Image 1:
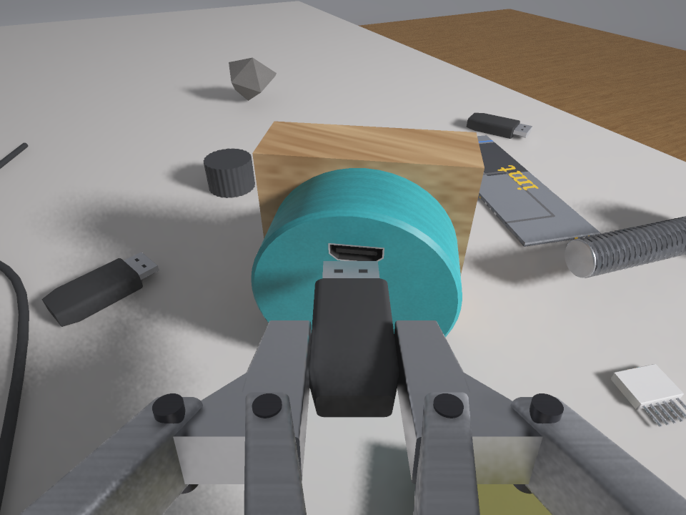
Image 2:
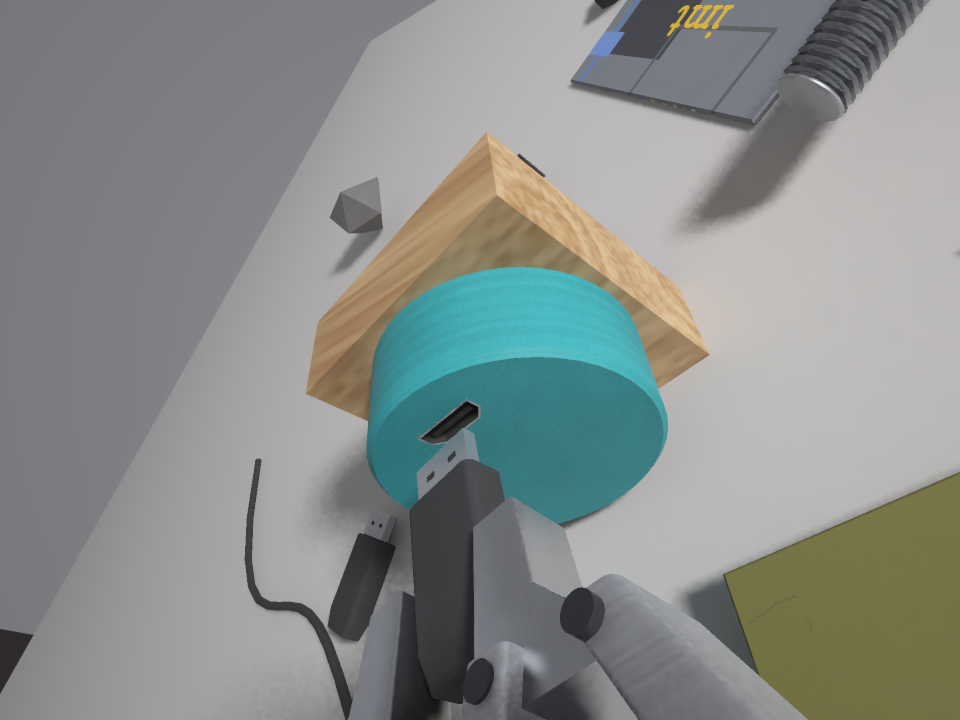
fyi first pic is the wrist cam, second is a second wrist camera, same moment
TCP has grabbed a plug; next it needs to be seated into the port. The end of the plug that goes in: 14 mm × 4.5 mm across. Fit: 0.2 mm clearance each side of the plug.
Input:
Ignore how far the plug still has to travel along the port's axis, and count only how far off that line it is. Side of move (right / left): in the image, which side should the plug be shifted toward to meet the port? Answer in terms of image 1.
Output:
Right
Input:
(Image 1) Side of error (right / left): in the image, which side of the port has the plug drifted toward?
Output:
Left
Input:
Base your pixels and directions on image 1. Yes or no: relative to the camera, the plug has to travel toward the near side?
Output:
No
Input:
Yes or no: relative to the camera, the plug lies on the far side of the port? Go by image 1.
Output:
No
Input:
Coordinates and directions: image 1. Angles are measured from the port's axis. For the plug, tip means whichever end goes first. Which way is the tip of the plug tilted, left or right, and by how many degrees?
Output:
Left, 8 degrees
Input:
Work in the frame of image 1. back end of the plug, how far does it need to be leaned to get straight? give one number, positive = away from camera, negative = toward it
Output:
+3°
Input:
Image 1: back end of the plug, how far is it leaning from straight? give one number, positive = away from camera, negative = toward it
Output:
-3°
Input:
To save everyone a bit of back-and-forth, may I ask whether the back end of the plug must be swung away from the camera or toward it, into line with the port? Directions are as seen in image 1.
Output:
Away
